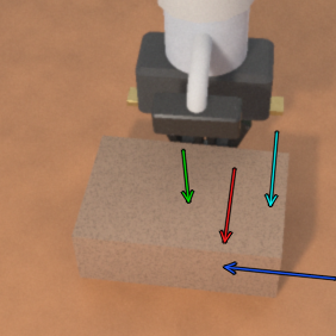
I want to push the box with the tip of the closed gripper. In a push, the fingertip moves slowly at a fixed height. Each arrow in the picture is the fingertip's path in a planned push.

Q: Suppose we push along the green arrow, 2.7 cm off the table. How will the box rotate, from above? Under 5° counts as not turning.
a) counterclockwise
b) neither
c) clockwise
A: b
